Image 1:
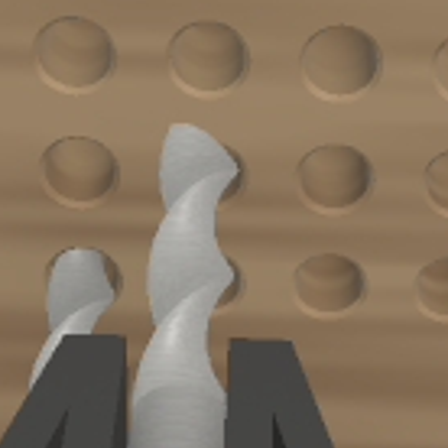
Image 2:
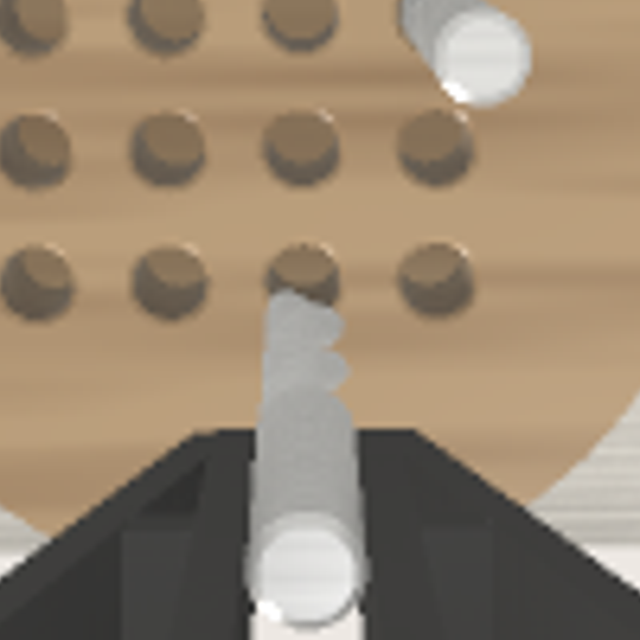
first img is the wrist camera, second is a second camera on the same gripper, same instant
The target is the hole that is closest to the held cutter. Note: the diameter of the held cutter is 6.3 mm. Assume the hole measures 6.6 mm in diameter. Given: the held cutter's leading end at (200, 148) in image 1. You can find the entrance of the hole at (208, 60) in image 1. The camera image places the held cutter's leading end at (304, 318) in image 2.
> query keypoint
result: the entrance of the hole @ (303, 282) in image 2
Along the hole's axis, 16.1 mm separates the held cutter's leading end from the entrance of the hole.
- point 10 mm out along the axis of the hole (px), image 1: (203, 113)
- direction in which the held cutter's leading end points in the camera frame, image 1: [-0.02, -0.58, 0.82]
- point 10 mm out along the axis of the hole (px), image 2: (303, 303)
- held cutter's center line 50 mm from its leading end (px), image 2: (306, 487)
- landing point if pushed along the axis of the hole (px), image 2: (303, 282)
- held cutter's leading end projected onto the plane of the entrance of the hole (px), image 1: (207, 59)
